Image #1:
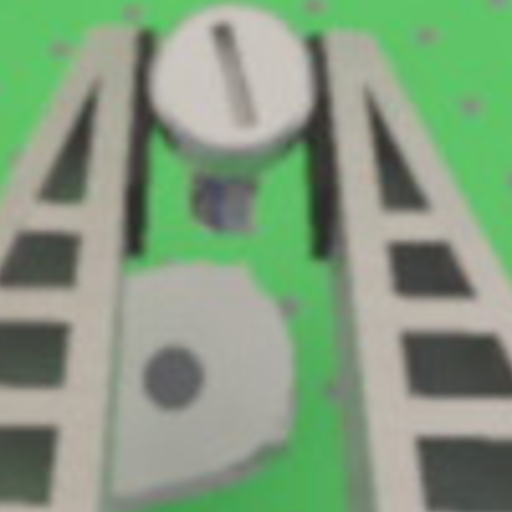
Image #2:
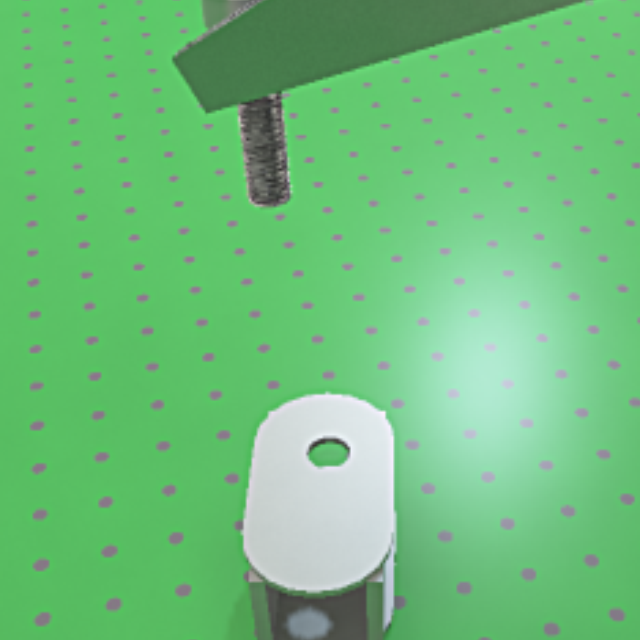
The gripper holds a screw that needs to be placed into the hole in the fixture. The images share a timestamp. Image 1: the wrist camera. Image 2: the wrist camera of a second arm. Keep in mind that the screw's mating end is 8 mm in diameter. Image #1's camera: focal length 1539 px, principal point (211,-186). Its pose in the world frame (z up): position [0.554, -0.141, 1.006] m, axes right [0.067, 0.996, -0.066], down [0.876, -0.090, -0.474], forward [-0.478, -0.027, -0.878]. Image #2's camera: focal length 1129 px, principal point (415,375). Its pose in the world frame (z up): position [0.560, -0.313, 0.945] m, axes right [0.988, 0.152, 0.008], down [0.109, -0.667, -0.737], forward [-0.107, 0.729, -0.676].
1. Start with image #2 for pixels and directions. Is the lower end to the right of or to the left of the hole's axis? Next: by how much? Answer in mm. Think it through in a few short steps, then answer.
Lower end at (269,198), hole at (328,452)
Gap along the axis ≈ 52.4 mm
Pushed straight in, it lands at (289,409)
Its miss has a component of 35.4 px to the left
Scale that way ≈ 4.87 px/mm
Offset = 35.4 / 4.87 = 7.3 mm
Final answer: Left, 7.3 mm
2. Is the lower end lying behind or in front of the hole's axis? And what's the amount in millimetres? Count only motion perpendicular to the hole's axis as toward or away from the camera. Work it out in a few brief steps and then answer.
Lower end at (269,198), hole at (328,452)
Gap along the axis ≈ 52.4 mm
Pushed straight in, it lands at (289,409)
Its miss has a component of 45.7 px away from the viewer
Scale that way ≈ 3.47 px/mm
Offset = 45.7 / 3.47 = 13.2 mm
Final answer: Behind, 13.2 mm
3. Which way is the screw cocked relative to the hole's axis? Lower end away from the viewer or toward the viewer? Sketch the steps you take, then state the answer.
Lower end at (269,198)
10 mm back along its center line: (264,146)
If it were straight, that would be at (265,149)
The difference has a component of 3.1 px away from the viewer
At about 3.06 px/mm, that's 3.1 / 3.06 = 1.0 mm
Its top leans asin(1.0 / 10) = 6° that way, so its lower end points toward the viewer
Final answer: Toward
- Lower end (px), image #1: (220,201)
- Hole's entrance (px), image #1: (173,378)
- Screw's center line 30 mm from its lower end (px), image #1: (229,108)
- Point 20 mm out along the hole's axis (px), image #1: (159,354)
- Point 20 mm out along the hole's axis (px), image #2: (323,379)
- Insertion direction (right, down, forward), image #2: [-0.01, 0.74, 0.68]
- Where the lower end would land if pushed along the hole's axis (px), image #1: (243,294)
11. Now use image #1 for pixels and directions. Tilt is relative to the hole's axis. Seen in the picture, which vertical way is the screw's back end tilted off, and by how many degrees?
Up, 3°
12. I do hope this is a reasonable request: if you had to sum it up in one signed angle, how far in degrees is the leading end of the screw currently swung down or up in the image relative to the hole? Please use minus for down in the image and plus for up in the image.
-3°
